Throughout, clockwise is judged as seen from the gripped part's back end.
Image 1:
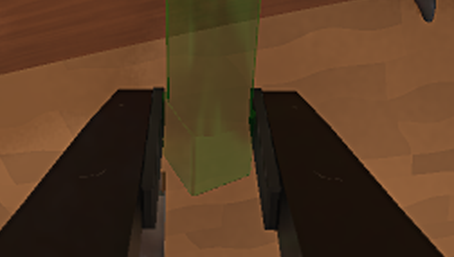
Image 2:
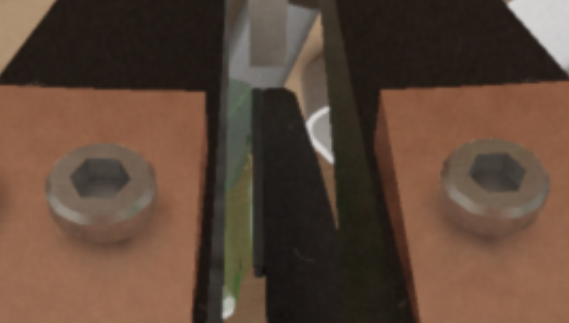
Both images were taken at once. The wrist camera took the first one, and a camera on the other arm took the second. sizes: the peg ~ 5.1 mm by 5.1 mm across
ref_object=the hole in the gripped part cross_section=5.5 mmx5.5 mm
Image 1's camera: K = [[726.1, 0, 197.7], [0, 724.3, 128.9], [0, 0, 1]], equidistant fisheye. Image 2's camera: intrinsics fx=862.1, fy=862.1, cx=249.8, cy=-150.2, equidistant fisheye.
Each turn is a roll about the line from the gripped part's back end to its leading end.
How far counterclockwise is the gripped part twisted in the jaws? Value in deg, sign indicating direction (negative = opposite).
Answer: +27.6
